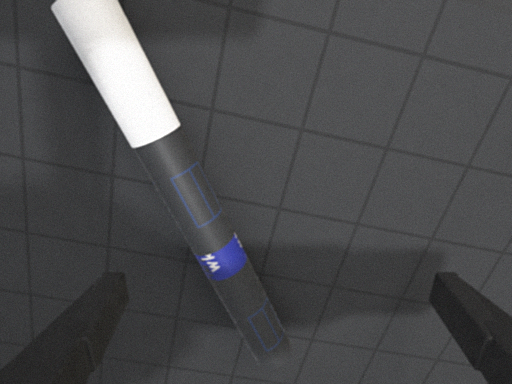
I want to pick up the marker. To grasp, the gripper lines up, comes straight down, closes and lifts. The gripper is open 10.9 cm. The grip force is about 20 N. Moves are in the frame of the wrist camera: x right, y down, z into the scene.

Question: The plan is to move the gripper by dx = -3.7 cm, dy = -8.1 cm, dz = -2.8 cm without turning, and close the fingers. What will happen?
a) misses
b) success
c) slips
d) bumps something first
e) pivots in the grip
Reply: b
